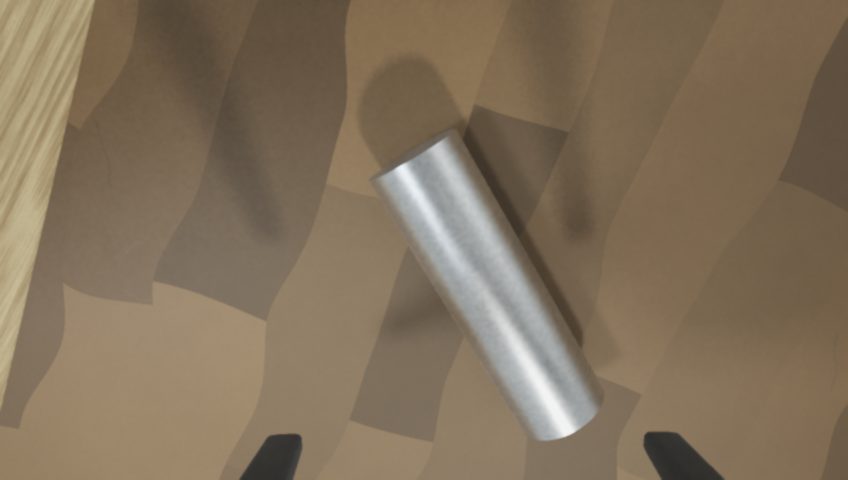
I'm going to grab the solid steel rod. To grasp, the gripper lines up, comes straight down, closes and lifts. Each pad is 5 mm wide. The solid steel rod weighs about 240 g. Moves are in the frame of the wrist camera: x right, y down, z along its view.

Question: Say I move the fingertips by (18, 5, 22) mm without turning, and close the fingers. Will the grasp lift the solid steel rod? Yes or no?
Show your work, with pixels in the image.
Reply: Open fingertips: (396, 433) and (687, 431)
Their height above the table: 20 mm
Way in: clear.
The fingers overlap it by 3 mm from their tips.
They meet a corner or a slope.
That's too steep for friction to hold.
Answer: No

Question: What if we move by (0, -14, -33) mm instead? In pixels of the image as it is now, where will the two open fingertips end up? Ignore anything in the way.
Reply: (257, 427) and (724, 424)

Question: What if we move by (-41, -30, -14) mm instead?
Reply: (59, 304) and (446, 301)

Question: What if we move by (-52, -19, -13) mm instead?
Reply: (6, 365) and (388, 362)
